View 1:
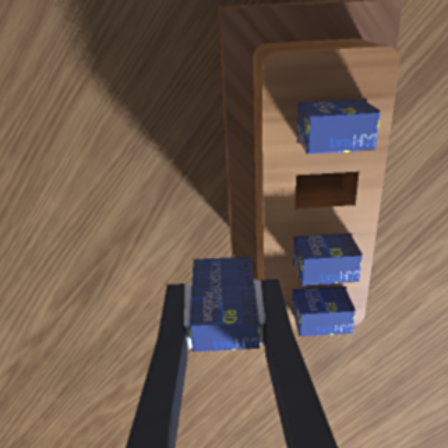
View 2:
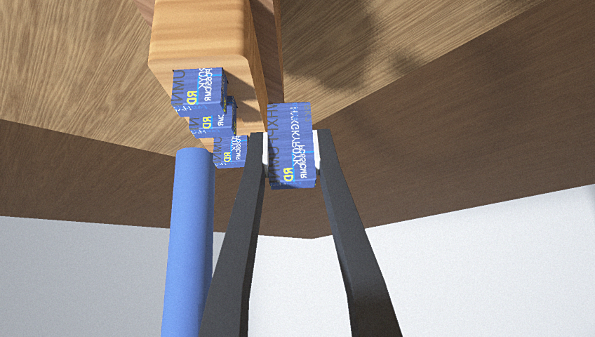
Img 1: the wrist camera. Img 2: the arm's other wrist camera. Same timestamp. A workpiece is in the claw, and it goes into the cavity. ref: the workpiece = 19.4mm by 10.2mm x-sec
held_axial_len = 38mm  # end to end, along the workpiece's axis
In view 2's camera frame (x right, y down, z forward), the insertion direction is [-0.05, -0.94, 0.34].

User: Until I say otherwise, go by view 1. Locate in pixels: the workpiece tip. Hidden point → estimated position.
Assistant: (222, 270)

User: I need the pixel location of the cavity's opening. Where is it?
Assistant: (326, 190)

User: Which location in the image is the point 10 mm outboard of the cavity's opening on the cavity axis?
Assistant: (332, 201)

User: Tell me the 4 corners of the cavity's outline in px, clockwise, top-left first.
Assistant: (295, 174), (359, 171), (355, 205), (294, 209)

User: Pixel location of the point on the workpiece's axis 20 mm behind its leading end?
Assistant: (223, 302)

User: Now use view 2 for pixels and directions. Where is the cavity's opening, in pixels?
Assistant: (224, 123)

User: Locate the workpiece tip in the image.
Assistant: (289, 108)

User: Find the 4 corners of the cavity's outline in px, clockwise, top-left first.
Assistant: (202, 119), (241, 117), (245, 127), (208, 129)

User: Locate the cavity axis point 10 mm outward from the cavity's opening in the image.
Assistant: (223, 140)

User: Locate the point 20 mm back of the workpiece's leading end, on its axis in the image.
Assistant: (291, 147)

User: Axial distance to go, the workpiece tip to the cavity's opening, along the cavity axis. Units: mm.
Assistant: 6.3 mm

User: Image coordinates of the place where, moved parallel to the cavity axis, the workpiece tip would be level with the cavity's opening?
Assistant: (288, 96)

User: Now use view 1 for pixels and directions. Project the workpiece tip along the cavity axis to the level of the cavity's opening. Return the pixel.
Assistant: (222, 261)

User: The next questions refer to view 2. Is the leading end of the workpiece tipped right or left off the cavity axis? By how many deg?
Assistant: 0°

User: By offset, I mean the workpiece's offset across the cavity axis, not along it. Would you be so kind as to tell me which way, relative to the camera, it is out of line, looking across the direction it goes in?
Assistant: Toward the camera

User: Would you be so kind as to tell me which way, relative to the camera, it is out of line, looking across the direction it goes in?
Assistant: Toward the camera

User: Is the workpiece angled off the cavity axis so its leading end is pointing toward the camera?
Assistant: No

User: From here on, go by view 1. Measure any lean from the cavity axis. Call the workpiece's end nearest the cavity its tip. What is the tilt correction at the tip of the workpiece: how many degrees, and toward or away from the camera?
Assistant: 2° away from the camera

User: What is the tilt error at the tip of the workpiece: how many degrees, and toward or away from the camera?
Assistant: 2° toward the camera
